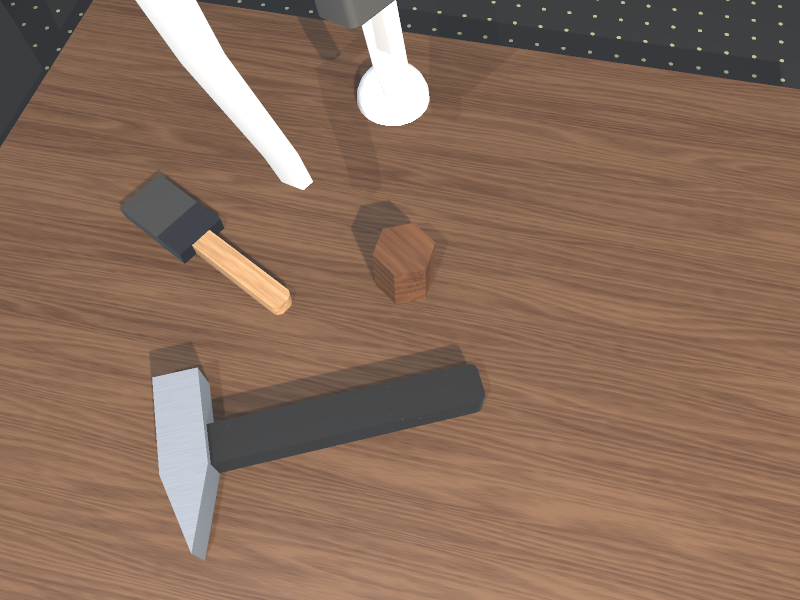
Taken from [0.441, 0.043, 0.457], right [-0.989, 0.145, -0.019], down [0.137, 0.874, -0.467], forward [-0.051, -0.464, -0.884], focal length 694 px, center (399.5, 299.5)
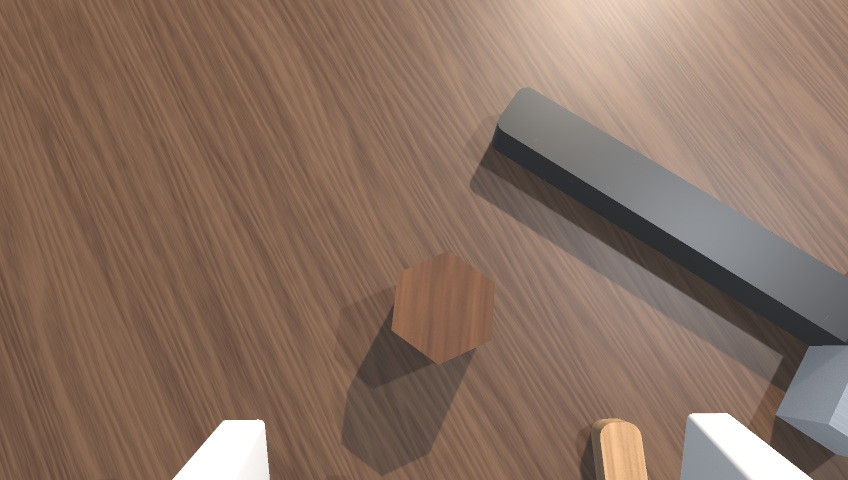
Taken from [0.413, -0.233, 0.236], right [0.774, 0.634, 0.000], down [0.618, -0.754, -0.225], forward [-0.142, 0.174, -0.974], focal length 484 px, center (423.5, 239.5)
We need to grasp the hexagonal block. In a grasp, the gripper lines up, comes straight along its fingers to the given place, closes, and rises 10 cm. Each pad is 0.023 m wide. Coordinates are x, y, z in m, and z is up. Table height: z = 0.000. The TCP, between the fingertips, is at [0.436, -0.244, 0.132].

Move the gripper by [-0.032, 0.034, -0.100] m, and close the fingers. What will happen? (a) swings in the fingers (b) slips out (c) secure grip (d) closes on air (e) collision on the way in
c

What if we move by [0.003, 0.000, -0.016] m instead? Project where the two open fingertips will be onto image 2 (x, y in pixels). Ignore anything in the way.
[299, 463] and [656, 458]

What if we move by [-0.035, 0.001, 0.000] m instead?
[148, 353] and [541, 348]
